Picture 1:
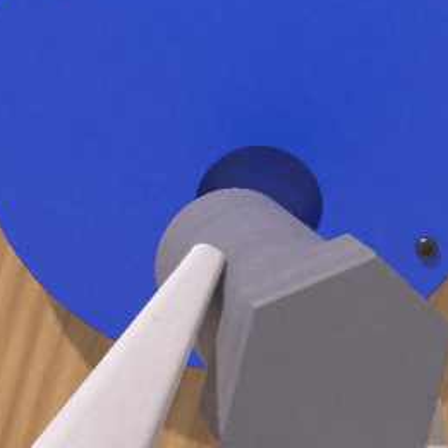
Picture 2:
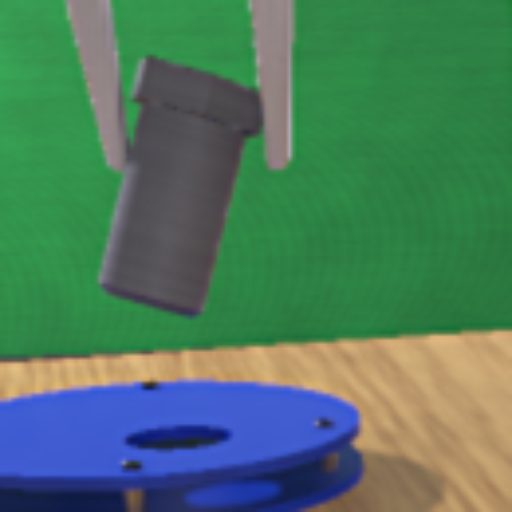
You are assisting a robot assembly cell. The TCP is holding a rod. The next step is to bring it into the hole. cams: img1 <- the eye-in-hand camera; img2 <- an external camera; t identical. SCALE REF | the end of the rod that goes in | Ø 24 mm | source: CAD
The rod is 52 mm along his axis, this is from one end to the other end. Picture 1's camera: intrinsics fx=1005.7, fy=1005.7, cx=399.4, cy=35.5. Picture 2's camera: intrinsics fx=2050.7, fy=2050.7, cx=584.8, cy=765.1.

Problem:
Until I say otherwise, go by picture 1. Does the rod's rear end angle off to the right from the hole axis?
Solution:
yes

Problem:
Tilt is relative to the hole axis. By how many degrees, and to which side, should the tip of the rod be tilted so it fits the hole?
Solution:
20° to the right
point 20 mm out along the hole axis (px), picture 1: [252, 239]
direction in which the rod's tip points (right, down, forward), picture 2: [-0.28, 0.94, 0.18]

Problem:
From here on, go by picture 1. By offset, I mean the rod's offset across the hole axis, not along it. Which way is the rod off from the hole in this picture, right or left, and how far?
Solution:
Left, 3.9 mm

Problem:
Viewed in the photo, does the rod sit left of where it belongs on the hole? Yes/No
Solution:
Yes
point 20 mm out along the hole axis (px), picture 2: [170, 351]
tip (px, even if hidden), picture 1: [225, 256]
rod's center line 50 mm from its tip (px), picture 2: [203, 84]
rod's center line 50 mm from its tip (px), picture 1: [338, 377]
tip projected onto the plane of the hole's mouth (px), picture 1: [239, 205]
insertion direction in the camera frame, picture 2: [0.02, 0.93, 0.38]
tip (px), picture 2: [149, 305]
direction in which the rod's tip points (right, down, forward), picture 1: [-0.43, -0.09, 0.90]
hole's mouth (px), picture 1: [258, 208]

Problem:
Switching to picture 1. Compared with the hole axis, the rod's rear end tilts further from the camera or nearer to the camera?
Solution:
nearer

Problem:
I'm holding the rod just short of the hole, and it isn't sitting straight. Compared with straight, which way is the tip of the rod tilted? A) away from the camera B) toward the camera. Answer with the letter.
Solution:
A
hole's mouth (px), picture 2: [178, 437]
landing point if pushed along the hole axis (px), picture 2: [161, 439]

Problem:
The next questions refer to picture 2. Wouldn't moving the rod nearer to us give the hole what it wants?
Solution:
No

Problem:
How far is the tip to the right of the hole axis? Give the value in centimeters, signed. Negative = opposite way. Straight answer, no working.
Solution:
-0.38

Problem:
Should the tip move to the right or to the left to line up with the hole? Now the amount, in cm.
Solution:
right, 0.38 cm

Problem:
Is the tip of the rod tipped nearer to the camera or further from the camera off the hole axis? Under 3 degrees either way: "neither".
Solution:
nearer

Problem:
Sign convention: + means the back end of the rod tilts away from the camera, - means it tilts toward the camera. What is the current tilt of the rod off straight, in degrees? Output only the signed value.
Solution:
+8
